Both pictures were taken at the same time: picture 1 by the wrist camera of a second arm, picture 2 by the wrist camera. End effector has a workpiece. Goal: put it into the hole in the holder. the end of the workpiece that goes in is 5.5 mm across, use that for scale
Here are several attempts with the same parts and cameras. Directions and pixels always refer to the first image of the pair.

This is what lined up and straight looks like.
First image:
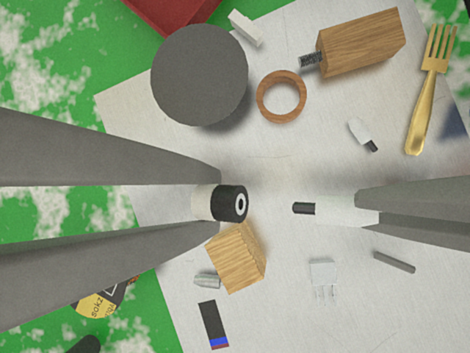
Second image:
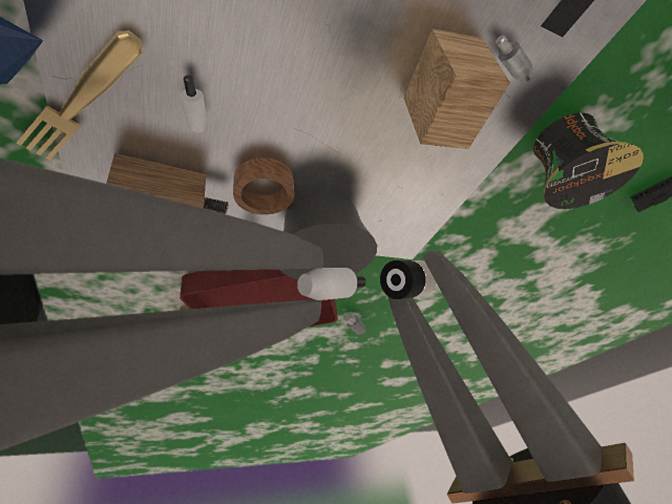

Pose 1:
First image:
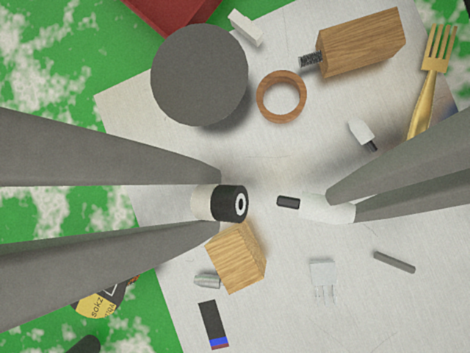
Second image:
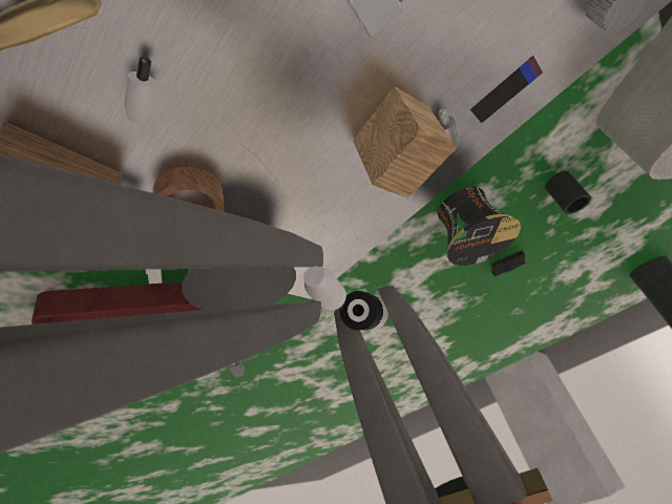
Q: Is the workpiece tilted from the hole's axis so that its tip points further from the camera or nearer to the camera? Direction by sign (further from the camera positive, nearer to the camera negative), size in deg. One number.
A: -13
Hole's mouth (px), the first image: (240, 204)
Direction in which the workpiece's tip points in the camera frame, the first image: [-0.95, -0.15, 0.27]

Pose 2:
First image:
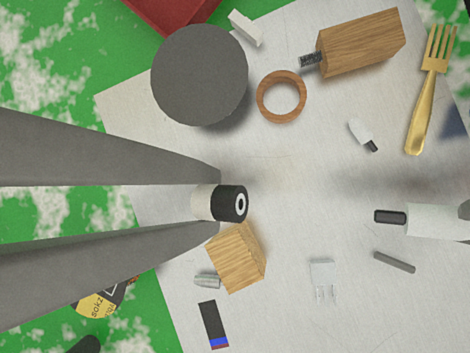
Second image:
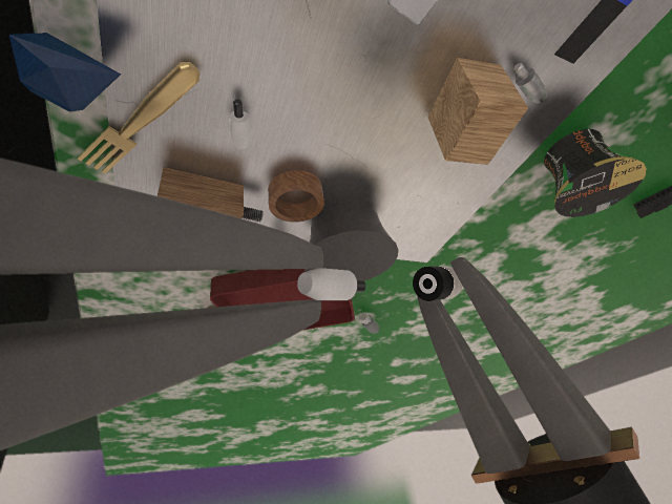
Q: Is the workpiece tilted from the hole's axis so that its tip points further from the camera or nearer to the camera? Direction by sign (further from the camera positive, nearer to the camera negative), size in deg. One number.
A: -4
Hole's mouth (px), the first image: (240, 204)
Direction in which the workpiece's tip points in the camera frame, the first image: [-0.91, -0.04, 0.41]

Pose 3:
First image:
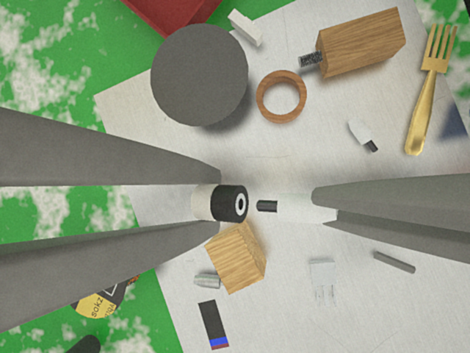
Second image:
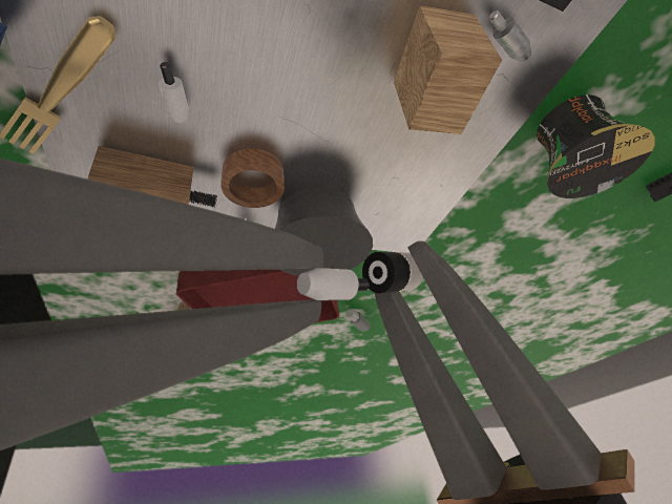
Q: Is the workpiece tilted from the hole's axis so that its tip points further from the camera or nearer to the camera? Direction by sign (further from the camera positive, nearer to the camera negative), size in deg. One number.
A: -4
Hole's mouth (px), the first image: (240, 204)
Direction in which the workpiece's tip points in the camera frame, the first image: [-0.91, -0.01, 0.40]

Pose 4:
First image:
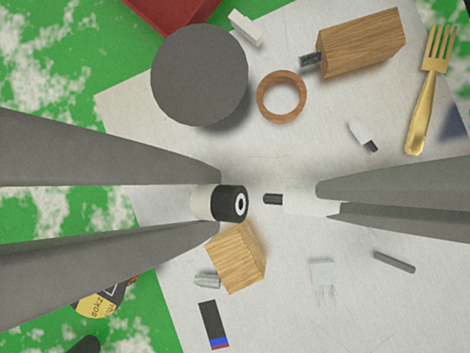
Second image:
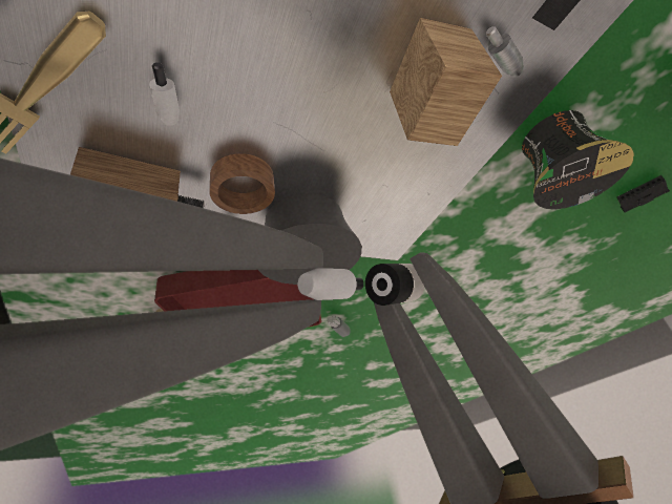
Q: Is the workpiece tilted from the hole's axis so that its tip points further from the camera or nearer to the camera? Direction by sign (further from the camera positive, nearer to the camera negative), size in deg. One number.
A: -2
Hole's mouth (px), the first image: (240, 204)
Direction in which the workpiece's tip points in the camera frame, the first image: [-0.90, -0.03, 0.44]
